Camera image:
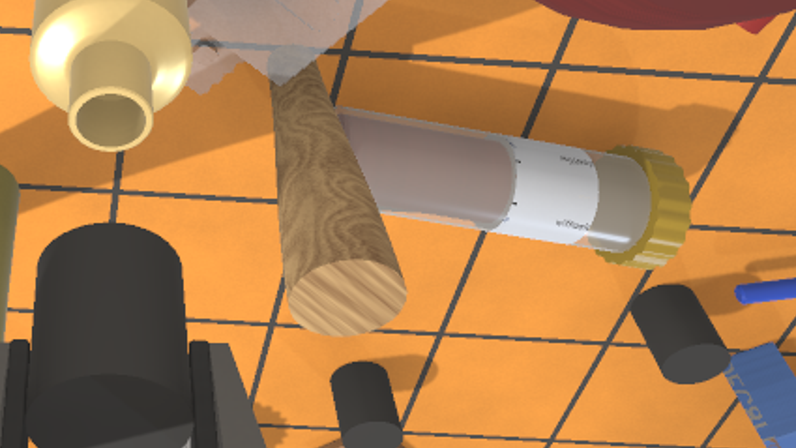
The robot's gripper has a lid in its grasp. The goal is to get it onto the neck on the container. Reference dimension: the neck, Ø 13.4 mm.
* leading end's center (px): (109, 271)
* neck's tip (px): (110, 121)
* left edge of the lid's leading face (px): (36, 270)
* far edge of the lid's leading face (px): (109, 317)
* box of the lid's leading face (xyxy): [36, 220, 182, 317]
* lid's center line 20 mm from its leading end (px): (109, 415)
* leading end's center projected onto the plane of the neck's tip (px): (109, 95)
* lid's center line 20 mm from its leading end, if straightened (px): (109, 414)
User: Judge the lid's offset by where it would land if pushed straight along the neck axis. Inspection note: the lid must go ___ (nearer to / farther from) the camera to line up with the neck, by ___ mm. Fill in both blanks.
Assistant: Farther from, 5 mm
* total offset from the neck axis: 5 mm
